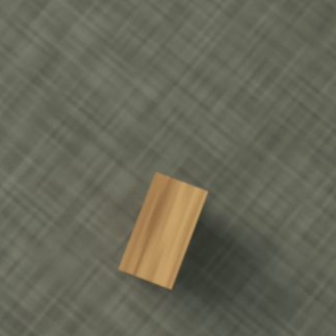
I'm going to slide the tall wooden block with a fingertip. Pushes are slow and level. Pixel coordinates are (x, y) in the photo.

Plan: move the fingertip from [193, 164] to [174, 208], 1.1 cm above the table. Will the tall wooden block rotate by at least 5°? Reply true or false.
false
